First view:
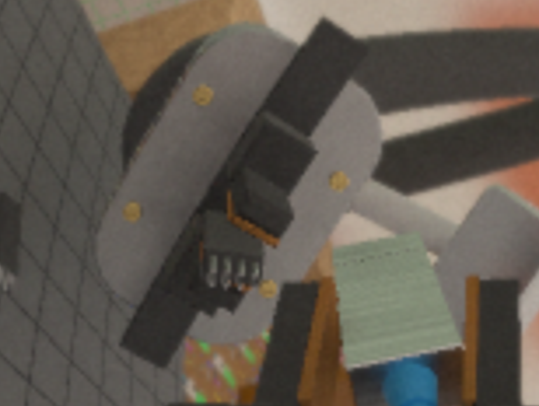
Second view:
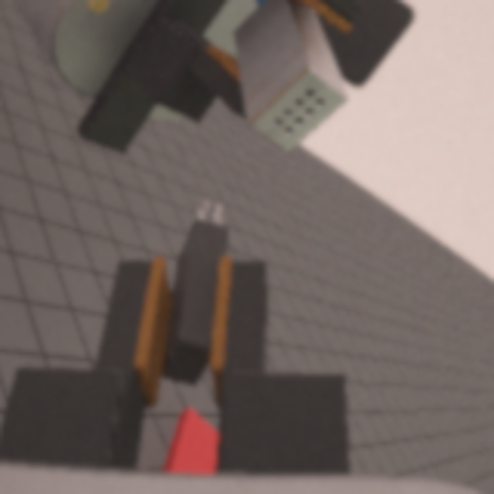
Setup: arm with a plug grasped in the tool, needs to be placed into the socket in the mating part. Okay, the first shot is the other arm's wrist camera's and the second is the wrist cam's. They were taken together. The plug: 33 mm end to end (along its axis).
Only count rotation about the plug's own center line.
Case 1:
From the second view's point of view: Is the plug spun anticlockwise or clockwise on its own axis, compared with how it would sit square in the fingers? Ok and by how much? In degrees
Clockwise, 23°
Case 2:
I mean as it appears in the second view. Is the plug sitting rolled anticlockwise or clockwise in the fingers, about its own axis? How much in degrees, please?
Clockwise, 23°
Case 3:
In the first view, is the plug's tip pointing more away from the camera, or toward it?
Toward
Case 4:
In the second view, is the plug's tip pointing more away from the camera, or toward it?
Away
